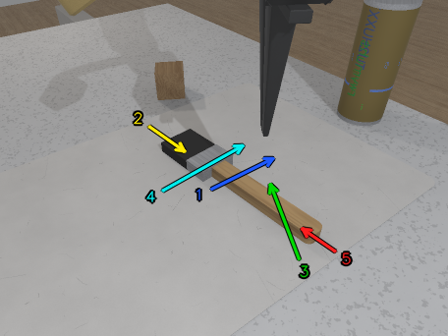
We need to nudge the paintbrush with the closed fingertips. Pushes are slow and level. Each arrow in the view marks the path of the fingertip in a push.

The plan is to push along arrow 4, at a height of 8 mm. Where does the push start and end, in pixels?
From (163, 190) to (242, 145)

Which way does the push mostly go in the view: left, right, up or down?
right

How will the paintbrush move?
It slides, and turns clockwise by about 35° (seen from above).
